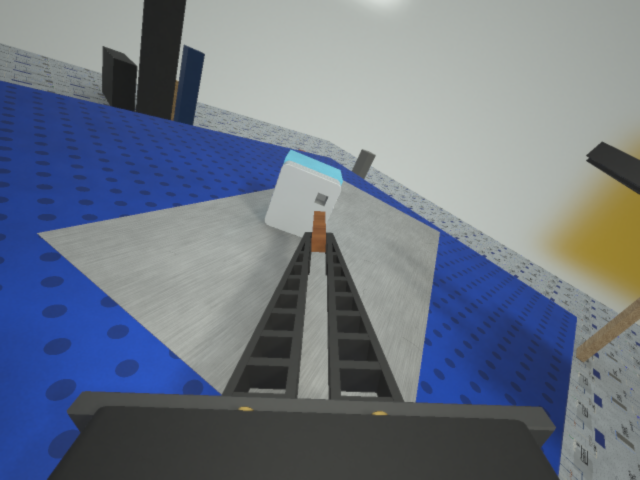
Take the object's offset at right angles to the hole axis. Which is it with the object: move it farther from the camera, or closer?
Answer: Move it closer to the camera, 3 mm.
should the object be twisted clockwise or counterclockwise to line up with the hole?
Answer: clockwise
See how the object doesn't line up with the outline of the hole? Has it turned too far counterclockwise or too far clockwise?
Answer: counterclockwise
